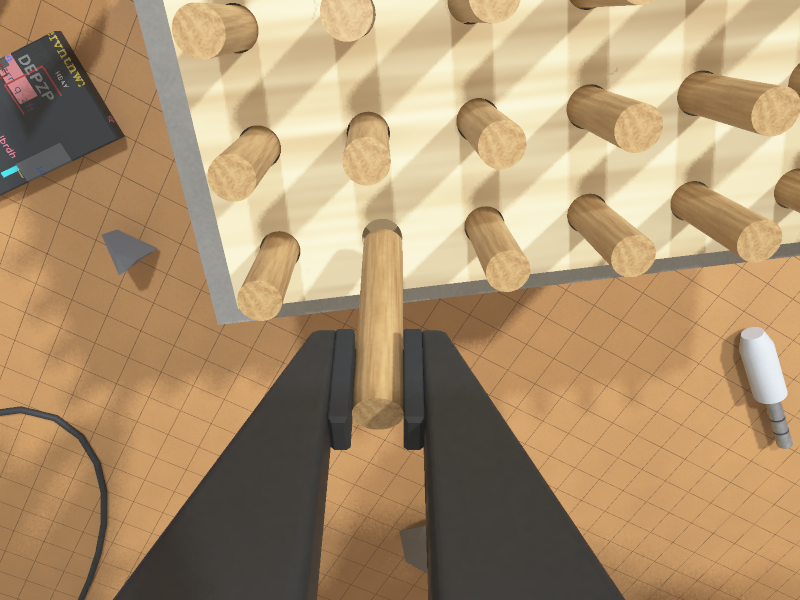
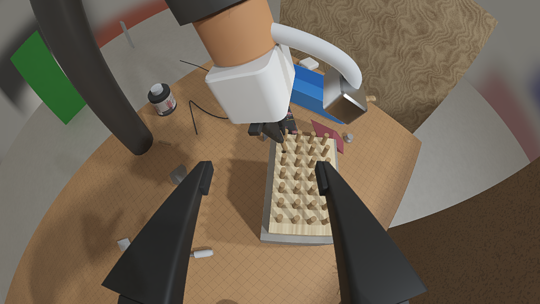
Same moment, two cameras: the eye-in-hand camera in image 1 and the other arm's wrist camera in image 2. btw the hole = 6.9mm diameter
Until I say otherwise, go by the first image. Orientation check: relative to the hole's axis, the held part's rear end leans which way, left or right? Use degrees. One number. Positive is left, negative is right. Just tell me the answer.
2
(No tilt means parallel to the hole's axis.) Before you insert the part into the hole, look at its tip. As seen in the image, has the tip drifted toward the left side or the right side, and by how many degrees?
The right side, 2 degrees
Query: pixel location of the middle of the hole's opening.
(382, 238)
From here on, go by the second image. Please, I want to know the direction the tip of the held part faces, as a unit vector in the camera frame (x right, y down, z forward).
[0.28, 0.54, 0.79]
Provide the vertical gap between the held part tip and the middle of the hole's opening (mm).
7.3 mm
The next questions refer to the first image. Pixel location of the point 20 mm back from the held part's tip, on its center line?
(380, 336)
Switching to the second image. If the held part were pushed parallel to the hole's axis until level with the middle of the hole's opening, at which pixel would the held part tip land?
(284, 151)
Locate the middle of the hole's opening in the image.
(283, 151)
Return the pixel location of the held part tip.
(285, 148)
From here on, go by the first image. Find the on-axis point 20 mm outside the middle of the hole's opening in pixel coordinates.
(383, 283)
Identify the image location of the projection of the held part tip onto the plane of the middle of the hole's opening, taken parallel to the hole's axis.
(382, 230)
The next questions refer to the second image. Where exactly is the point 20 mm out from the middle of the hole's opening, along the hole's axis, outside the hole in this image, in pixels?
(285, 143)
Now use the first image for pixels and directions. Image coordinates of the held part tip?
(383, 244)
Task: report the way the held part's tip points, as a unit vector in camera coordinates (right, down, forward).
[0.00, -0.68, 0.73]
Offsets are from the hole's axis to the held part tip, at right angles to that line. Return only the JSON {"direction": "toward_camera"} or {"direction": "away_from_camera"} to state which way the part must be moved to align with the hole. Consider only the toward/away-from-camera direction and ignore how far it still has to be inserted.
{"direction": "away_from_camera"}
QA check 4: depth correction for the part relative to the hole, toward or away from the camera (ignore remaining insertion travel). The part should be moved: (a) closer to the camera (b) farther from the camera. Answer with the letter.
b
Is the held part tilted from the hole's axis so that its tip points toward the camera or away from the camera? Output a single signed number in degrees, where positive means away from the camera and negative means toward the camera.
-19
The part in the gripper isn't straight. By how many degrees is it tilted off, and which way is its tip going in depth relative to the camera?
19°, tip toward the camera
